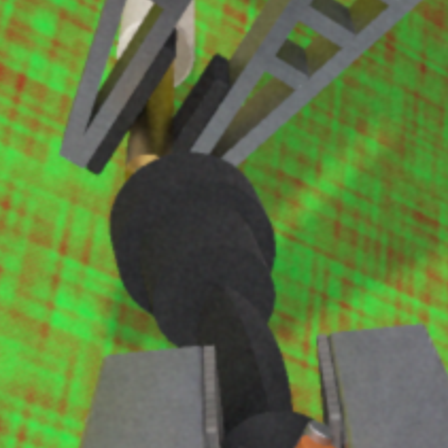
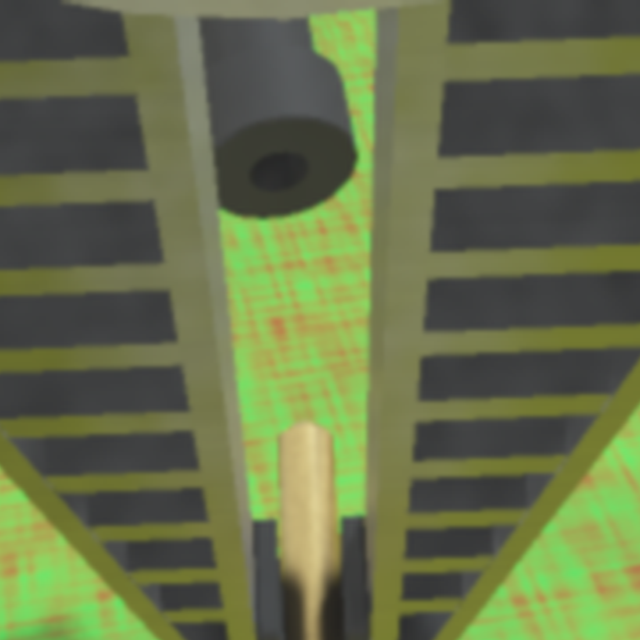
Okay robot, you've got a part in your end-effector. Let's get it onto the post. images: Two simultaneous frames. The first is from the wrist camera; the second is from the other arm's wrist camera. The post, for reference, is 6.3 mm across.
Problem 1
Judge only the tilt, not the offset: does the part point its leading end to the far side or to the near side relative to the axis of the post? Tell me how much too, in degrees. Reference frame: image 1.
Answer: 1° to the near side
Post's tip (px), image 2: [305, 431]
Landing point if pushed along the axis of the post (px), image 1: [186, 143]
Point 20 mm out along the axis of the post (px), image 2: [298, 271]
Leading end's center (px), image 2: [279, 172]
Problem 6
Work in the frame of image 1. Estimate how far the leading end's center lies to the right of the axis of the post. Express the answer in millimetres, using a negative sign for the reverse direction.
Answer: 4.8
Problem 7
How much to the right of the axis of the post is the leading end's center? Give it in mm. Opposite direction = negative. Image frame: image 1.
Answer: 4.8
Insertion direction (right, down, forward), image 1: [-0.13, -0.42, 0.90]
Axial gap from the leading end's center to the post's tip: 27.6 mm
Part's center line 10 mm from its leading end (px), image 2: [263, 92]
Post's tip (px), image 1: [147, 179]
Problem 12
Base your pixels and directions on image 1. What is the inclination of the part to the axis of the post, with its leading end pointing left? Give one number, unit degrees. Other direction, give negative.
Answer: 8
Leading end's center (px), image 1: [186, 222]
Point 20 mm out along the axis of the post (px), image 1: [144, 237]
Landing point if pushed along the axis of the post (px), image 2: [287, 398]
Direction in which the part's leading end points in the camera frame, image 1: [-0.27, -0.43, 0.86]
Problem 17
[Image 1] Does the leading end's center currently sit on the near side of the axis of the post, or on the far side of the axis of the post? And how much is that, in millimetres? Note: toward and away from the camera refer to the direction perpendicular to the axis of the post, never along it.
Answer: 5.3 mm to the near side
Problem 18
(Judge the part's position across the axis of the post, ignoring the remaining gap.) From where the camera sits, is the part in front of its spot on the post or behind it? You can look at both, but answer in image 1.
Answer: in front
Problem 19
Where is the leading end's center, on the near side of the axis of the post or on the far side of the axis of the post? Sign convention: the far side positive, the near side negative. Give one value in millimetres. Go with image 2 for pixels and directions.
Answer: -7.0
